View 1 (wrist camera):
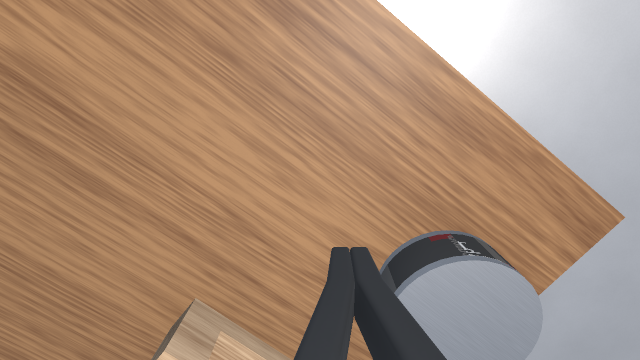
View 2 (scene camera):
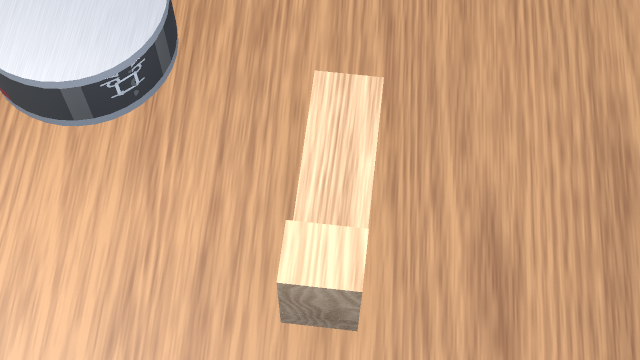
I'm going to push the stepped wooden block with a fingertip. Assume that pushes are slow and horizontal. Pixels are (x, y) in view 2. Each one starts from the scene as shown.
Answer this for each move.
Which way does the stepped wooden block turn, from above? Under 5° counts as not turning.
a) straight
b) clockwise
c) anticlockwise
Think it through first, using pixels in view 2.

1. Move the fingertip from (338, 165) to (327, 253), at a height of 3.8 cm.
Center of mass: (330, 220)
Looking along the push, its line passes 0.1 cm left of the center of mass.
That leaves almost no lever to turn it.
Answer: a

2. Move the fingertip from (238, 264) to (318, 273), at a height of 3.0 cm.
Center of mass: (330, 220)
Looking along the push, its line passes 2.9 cm right of the center of mass.
Pushing on the right turns it counterclockwise.
Answer: c

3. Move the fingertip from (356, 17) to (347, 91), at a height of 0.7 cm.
Center of mass: (330, 220)
The line of the push goes through the center of mass.
That leaves almost no lever to turn it.
Answer: a
